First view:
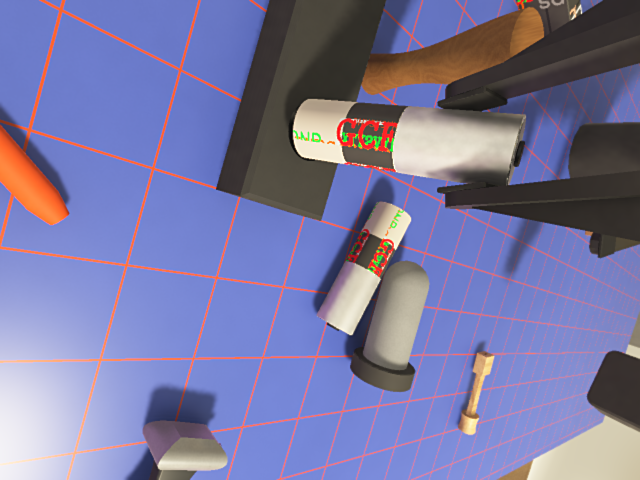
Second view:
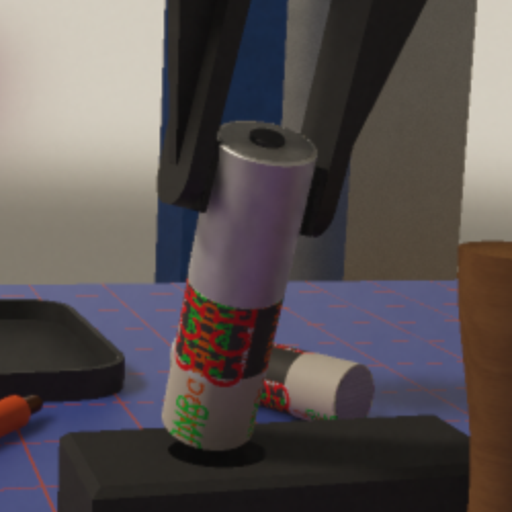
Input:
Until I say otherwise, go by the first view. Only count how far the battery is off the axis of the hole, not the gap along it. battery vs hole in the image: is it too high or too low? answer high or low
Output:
high
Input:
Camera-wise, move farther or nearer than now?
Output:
Farther
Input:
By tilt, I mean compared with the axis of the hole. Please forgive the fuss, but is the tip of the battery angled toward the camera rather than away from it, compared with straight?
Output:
Yes
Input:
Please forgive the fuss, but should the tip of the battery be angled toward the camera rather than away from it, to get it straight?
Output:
No
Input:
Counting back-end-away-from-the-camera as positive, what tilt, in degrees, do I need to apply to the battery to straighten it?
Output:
-20 degrees
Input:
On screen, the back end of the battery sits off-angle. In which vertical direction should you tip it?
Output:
Up
